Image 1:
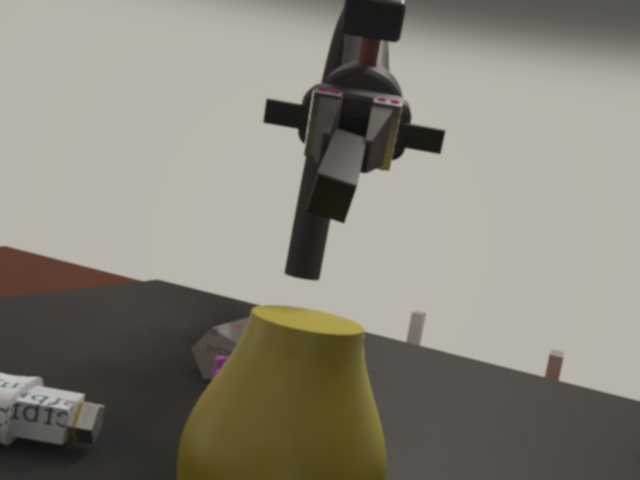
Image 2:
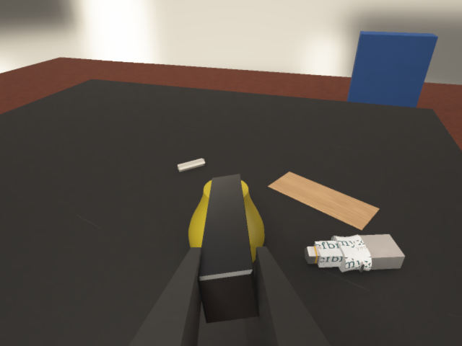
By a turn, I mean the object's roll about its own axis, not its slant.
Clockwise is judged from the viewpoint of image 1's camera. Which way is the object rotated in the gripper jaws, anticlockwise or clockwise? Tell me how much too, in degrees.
8° clockwise
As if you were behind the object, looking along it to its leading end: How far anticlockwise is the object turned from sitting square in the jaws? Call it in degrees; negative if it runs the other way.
8
